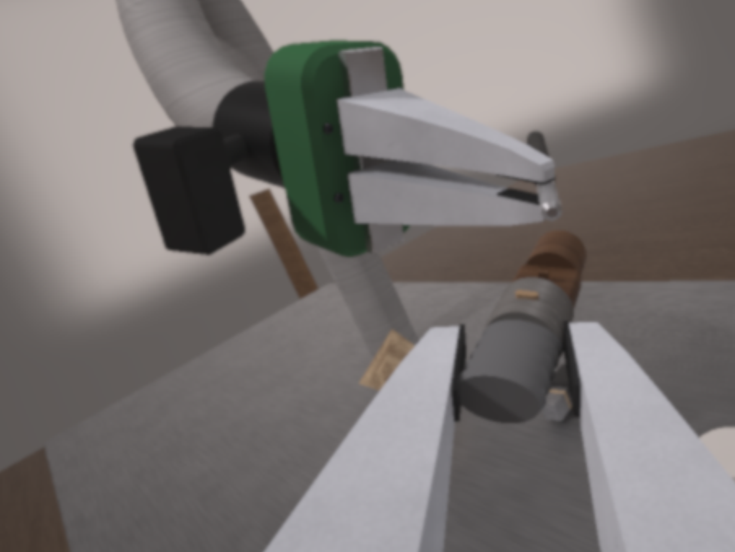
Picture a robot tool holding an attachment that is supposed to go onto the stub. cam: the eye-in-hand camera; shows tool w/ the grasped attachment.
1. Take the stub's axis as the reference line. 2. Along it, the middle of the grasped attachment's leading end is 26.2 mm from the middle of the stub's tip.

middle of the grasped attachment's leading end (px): (560, 253)
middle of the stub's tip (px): (552, 212)
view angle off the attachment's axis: 28°
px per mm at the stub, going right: 2.9
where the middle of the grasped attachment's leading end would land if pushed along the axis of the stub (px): (553, 222)
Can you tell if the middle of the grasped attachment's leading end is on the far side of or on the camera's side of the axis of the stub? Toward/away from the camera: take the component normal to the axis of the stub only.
far side
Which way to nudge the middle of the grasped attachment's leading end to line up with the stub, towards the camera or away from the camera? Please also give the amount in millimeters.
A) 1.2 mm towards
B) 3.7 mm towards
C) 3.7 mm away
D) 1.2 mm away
B
